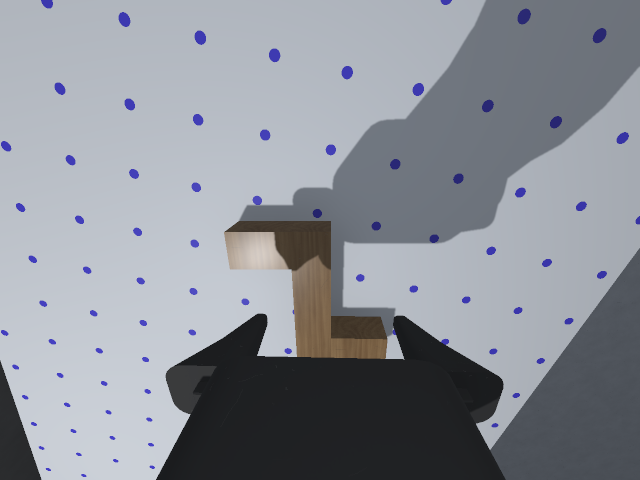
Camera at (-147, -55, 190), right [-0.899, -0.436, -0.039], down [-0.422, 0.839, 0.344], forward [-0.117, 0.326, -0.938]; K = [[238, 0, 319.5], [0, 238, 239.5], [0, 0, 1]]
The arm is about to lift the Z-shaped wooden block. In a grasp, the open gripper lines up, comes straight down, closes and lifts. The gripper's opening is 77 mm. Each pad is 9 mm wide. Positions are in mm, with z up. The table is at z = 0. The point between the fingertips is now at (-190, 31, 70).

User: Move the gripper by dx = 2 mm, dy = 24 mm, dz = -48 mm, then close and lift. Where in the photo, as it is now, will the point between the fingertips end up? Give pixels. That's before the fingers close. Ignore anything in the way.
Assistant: (314, 302)

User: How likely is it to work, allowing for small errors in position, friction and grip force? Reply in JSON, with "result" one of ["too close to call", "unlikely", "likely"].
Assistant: {"result": "likely"}

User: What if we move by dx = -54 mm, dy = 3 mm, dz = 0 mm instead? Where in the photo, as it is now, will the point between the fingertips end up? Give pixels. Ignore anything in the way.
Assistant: (402, 355)

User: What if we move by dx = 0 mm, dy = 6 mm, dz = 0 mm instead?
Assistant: (325, 326)

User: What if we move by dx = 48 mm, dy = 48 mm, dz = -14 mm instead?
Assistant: (238, 330)

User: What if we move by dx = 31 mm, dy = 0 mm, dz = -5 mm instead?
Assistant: (285, 295)

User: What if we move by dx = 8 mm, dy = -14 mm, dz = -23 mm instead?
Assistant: (328, 277)

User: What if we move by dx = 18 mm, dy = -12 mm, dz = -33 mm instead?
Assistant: (314, 267)

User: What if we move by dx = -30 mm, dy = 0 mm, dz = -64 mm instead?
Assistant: (360, 285)
